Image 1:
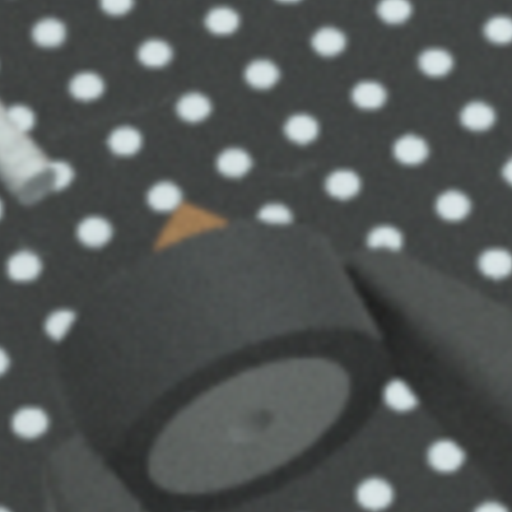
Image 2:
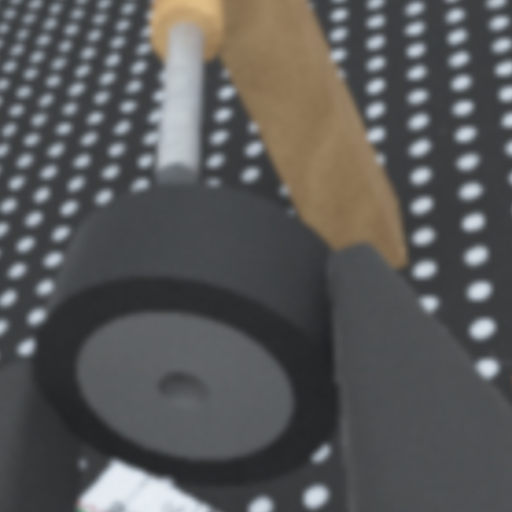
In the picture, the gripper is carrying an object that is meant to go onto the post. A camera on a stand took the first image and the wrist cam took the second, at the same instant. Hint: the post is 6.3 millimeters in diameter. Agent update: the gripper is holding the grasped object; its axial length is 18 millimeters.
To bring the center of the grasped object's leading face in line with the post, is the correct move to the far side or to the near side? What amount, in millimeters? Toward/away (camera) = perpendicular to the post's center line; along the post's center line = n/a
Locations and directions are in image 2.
0.5 mm to the far side
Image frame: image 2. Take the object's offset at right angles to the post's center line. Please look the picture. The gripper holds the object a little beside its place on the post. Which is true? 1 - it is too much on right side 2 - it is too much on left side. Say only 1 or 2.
1
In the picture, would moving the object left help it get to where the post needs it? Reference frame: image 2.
Yes
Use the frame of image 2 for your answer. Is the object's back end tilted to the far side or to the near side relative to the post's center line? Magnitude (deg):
6° to the far side
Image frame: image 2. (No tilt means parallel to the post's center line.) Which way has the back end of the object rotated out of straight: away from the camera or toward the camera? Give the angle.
Away from the camera, 6°
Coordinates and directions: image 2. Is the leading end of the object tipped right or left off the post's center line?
Right
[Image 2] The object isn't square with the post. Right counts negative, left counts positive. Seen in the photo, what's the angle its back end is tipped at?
9°
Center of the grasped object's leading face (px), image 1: (191, 316)
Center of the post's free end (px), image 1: (38, 186)
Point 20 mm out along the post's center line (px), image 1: (124, 288)
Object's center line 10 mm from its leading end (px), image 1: (223, 377)
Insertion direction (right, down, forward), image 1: [-0.60, -0.68, 0.42]
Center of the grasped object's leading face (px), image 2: (209, 291)
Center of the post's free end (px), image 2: (176, 179)
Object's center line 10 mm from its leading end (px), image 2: (195, 344)
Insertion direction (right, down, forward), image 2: [0.02, -0.63, 0.78]
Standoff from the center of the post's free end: 27.5 mm
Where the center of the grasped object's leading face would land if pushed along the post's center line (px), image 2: (213, 178)
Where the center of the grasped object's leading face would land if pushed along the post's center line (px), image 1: (72, 175)
